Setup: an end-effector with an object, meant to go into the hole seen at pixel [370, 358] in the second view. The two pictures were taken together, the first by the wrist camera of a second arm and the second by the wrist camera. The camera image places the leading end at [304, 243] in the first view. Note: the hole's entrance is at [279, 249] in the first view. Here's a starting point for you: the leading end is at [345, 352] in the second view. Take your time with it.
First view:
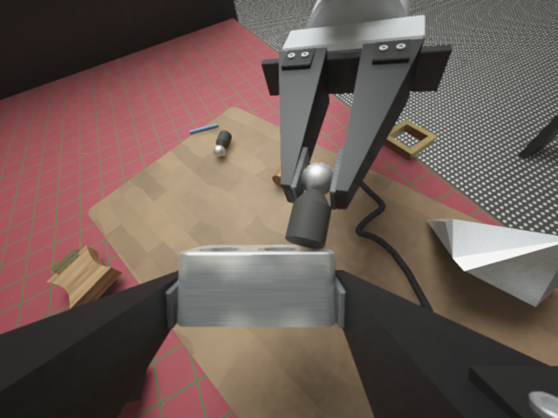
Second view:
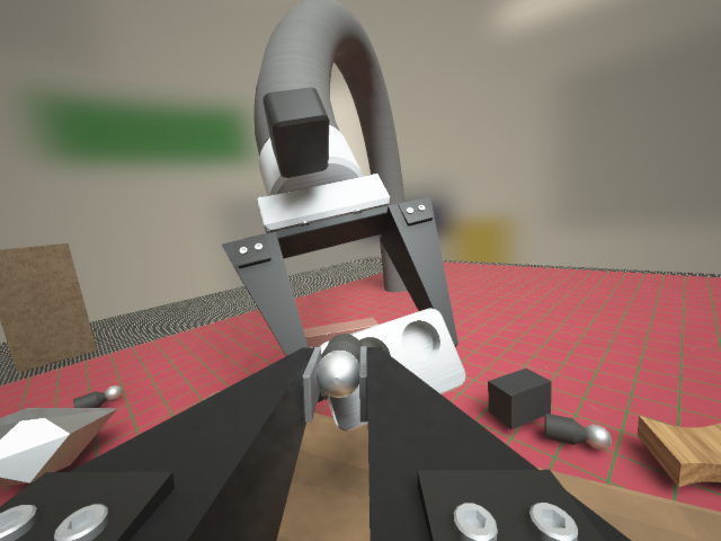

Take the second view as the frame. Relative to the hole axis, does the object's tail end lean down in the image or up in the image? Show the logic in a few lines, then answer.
Leading end at [345, 352]
30 mm back along its center line: [339, 372]
If it were straight, that would be at [352, 346]
The difference has a component of 26.6 px down in the image
At about 2.94 px/mm, that's 26.6 / 2.94 = 9.0 mm
Its tail end leans asin(9.0 / 30) = 17° that way, so its leading end points up in the image
So: down

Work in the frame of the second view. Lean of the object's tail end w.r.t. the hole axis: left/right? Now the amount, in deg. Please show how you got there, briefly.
Leading end at [345, 352]
30 mm back along its center line: [339, 372]
If it were straight, that would be at [352, 346]
The difference has a component of 12.6 px left
At about 2.82 px/mm, that's 12.6 / 2.82 = 4.5 mm
Its tail end leans asin(4.5 / 30) = 9° that way, so its leading end points right
So: left, 9°

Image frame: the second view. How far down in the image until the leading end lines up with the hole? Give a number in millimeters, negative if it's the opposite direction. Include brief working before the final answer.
Leading end at [345, 352], hole at [370, 358]
Gap along the axis ≈ 2.9 mm
Pushed straight in, it lands at [344, 353]
Its miss has a component of 4.6 px up in the image
Scale that way ≈ 2.26 px/mm
Offset = 4.6 / 2.26 = 2.0 mm
So: 2.0
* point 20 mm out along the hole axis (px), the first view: [279, 205]
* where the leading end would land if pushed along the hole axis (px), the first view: [304, 250]
